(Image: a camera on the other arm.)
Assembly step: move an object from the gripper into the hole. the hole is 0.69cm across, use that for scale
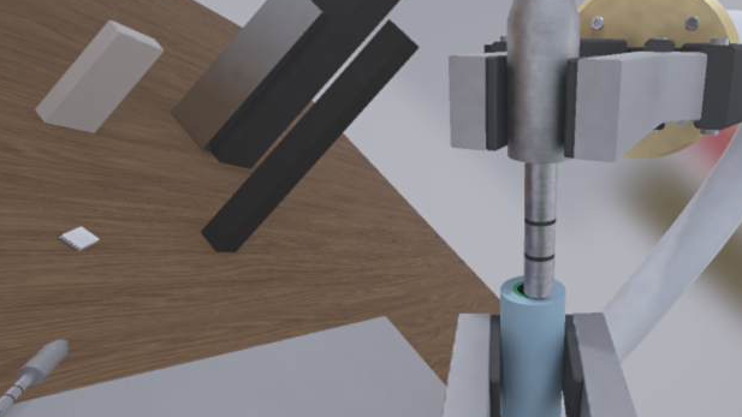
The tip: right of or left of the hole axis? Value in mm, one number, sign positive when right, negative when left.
1.2
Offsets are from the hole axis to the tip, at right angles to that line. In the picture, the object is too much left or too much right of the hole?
Too much right
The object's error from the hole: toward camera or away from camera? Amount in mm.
Toward camera, 2.8 mm.
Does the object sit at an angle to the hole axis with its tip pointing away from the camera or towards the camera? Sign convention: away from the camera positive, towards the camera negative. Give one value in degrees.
1
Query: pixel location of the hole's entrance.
(533, 289)
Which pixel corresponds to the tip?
(538, 294)
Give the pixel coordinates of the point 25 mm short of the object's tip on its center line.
(540, 180)
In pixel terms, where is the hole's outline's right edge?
(549, 289)
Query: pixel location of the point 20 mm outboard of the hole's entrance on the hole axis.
(534, 200)
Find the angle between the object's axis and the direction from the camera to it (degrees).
61
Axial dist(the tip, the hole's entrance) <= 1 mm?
Yes
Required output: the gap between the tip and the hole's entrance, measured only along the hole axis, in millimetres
0.2
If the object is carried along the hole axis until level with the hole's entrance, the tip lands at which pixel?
(538, 295)
